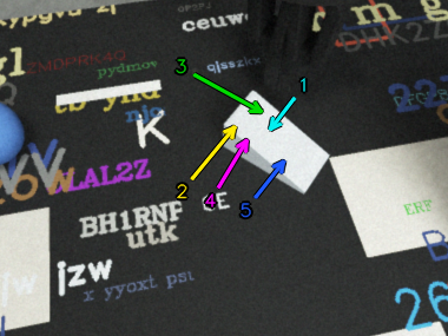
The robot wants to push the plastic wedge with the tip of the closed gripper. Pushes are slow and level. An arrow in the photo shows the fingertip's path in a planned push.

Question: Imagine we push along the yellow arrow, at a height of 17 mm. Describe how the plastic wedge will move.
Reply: It slides, and turns clockwise by about 20° (seen from above).
